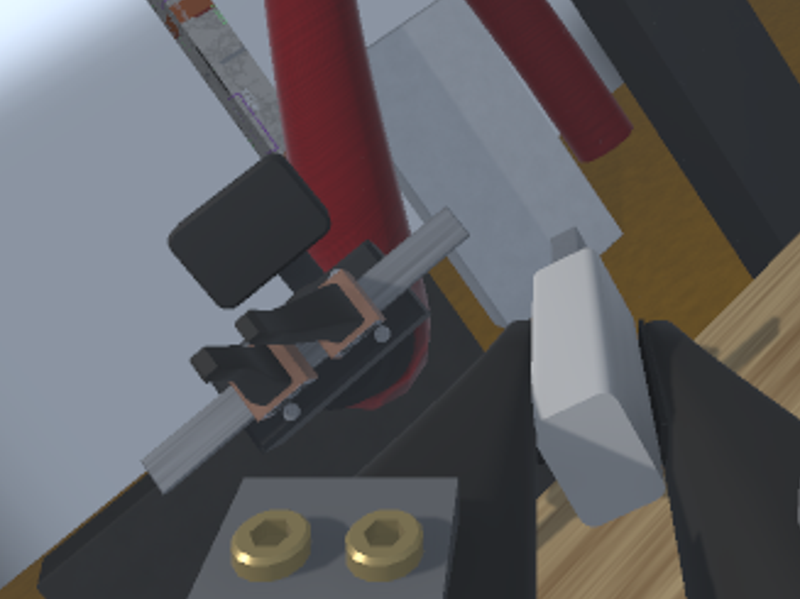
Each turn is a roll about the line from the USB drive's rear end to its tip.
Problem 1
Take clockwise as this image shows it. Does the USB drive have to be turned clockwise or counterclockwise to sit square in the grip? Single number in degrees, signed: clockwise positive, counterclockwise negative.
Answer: 28
